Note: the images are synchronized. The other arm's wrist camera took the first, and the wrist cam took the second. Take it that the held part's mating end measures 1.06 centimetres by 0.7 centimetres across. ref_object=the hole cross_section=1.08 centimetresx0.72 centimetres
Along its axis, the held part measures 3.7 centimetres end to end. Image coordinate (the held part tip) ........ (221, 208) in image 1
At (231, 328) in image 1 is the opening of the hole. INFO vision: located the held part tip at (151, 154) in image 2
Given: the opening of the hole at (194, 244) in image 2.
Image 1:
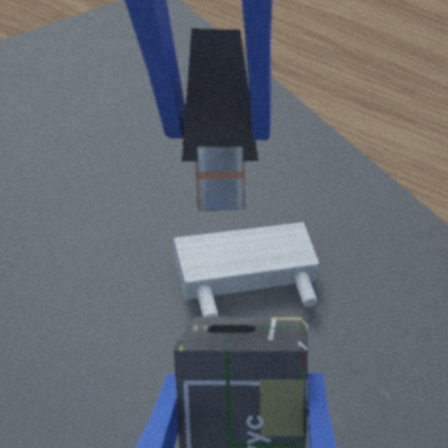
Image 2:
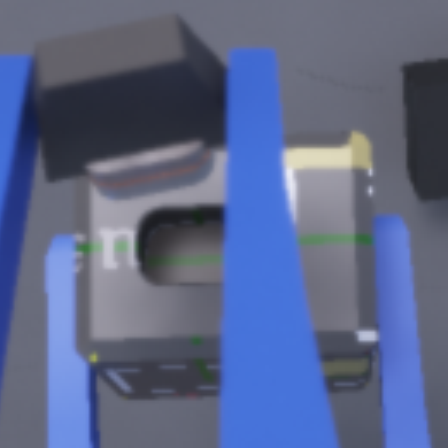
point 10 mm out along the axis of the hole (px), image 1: (230, 285)
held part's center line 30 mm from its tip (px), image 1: (216, 64)
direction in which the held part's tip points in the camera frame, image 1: [-0.01, 0.95, 0.30]
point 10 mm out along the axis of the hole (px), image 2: (187, 227)
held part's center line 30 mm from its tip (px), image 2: (118, 73)
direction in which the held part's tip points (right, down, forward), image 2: [-0.01, 0.31, 0.95]
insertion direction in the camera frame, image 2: [-0.01, 0.31, 0.95]
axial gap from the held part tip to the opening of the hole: 26.6 mm
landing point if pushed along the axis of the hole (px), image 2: (173, 207)
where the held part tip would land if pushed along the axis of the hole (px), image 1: (224, 323)
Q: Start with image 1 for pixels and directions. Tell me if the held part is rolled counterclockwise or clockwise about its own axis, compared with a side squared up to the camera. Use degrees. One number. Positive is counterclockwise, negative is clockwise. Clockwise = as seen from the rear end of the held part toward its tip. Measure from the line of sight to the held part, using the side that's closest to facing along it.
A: +3
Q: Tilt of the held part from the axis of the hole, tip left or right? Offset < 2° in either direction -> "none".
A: none
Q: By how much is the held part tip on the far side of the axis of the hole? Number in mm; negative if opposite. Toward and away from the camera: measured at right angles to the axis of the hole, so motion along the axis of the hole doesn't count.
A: +3.9
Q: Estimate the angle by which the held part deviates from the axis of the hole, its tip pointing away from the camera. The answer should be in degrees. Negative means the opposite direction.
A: 0
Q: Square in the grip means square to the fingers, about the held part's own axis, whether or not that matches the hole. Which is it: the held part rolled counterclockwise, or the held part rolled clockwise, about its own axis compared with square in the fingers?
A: counterclockwise
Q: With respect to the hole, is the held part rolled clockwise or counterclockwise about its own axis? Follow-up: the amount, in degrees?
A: counterclockwise, 10°
